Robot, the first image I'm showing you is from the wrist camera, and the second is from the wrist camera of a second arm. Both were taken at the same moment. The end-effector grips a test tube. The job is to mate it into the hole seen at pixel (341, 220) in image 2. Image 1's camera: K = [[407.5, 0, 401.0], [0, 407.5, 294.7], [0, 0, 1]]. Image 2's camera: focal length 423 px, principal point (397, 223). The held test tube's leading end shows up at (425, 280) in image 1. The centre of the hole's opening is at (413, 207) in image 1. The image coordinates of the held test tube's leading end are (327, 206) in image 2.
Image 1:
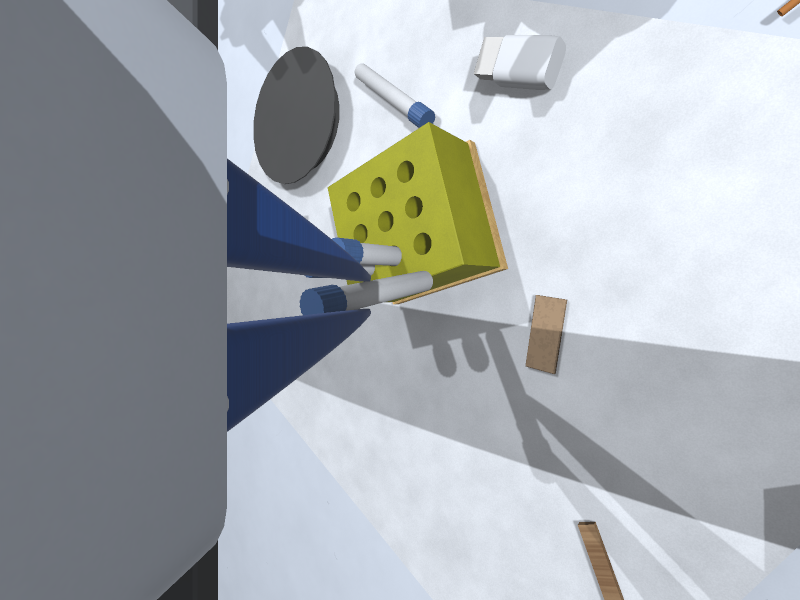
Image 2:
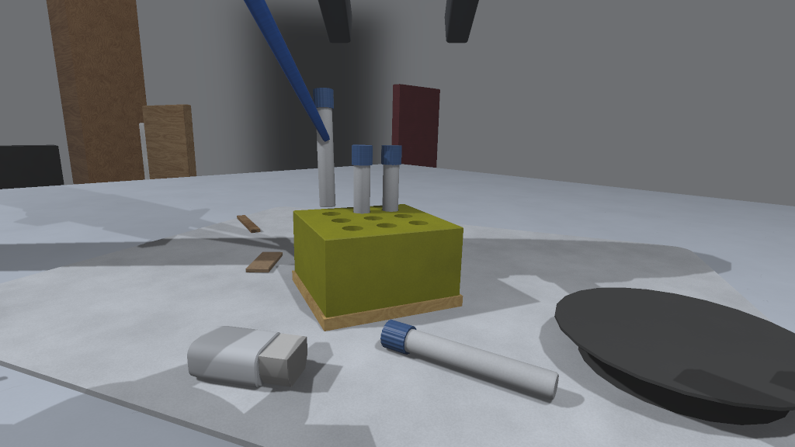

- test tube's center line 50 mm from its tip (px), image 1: (365, 294)
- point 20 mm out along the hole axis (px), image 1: (391, 201)
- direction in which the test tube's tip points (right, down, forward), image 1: [0.59, -0.15, 0.79]
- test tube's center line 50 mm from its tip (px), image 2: (324, 136)
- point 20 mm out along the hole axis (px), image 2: (341, 188)
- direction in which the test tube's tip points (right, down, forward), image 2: [0.02, 0.99, 0.11]
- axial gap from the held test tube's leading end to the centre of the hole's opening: 0.8 mm
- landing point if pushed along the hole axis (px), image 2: (327, 207)
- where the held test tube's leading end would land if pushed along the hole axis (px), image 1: (426, 280)
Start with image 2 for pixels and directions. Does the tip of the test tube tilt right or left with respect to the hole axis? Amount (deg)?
right, 2 degrees
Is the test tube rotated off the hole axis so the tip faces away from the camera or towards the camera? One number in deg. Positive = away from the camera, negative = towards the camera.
-7
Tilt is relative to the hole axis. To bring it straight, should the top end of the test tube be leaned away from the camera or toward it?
Lean it 7 degrees toward the camera.
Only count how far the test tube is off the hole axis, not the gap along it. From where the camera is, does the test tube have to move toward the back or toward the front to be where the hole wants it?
front
